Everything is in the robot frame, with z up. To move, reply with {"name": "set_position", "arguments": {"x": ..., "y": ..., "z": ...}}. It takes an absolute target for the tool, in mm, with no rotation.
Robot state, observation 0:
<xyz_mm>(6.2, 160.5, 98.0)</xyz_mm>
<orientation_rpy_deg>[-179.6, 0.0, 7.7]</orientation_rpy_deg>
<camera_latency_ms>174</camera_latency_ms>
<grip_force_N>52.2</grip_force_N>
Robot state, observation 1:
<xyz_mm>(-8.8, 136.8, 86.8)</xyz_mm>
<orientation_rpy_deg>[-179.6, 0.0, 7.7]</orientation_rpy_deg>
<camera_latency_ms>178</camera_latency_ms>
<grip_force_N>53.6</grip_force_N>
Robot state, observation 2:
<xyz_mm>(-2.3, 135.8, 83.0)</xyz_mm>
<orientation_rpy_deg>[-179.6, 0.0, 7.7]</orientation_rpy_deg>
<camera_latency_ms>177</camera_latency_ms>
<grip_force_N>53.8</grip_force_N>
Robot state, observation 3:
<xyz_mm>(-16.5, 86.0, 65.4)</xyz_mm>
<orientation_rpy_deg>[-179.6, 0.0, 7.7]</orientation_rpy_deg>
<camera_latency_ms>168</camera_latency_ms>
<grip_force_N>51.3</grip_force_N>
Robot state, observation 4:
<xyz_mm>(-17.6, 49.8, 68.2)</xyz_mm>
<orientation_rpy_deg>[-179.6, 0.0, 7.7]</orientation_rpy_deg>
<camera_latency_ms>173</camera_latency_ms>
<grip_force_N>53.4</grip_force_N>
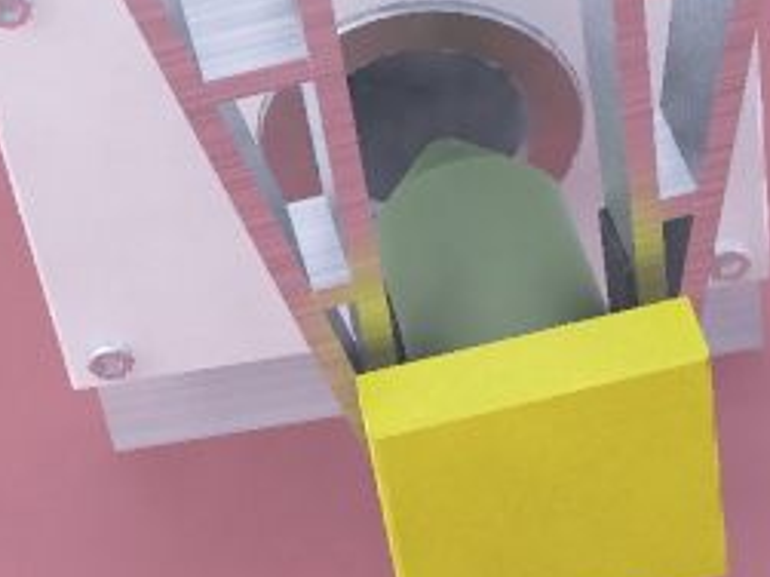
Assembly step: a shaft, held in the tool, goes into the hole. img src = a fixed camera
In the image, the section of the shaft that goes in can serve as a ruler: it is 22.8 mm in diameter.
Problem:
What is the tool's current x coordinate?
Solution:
-17.6

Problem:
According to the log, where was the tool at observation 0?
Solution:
(6.2, 160.5, 98.0)

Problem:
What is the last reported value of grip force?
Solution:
53.4 N
